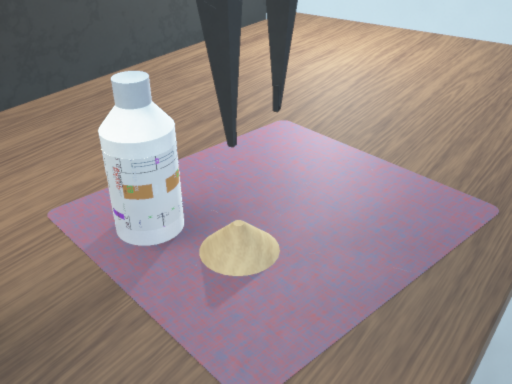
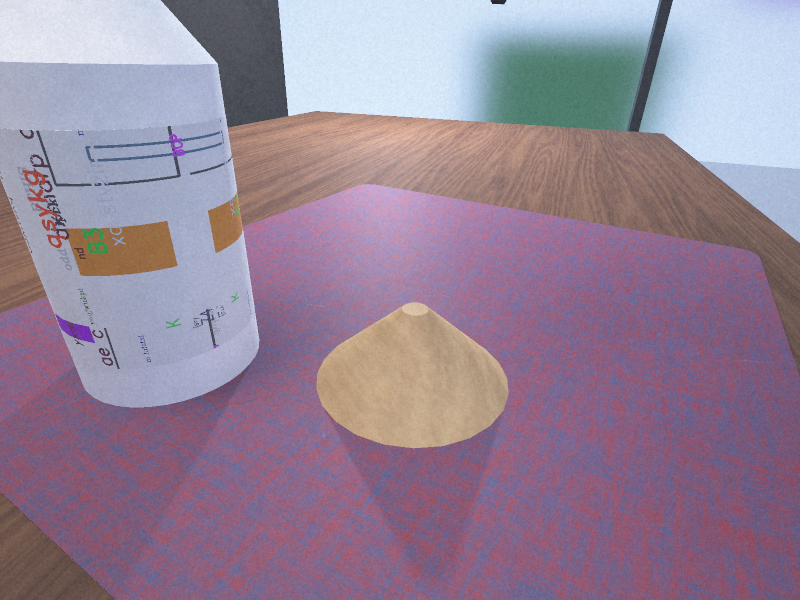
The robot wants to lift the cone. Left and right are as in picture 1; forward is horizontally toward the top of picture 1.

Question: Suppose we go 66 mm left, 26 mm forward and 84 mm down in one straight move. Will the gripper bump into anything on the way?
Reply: No.
